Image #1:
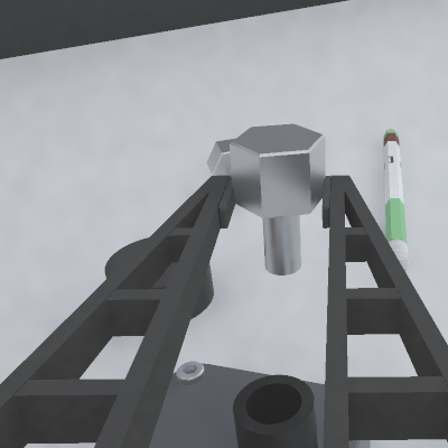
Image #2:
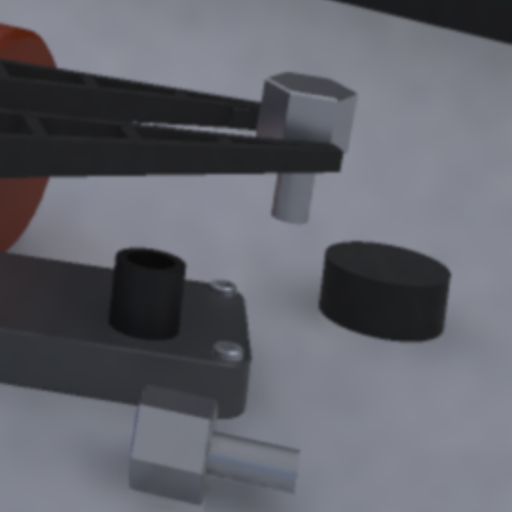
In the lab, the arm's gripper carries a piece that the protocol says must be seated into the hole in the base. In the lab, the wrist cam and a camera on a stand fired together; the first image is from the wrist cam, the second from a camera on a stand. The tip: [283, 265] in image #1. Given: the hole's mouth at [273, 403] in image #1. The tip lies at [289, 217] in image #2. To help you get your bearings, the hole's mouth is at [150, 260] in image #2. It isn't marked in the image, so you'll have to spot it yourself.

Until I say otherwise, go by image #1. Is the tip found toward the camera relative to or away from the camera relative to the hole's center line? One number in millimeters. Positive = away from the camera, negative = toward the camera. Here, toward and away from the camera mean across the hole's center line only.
31.4
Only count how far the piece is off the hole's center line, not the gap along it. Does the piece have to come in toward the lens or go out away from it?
in
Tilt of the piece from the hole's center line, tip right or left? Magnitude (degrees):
2° left
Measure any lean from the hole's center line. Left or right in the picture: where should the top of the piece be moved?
Left
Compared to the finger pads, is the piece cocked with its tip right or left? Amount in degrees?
0°
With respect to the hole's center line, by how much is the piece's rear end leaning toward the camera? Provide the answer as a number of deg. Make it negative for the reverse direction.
-1
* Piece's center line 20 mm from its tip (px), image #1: [280, 189]
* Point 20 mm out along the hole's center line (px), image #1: [265, 322]
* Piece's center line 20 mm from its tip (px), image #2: [302, 135]
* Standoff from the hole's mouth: 12.1 mm
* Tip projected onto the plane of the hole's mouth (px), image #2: [283, 267]
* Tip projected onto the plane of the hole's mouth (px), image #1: [287, 307]
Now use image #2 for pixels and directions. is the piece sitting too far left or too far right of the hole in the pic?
too far right
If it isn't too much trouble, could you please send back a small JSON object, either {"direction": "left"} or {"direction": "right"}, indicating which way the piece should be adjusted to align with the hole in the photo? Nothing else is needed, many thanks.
{"direction": "left"}
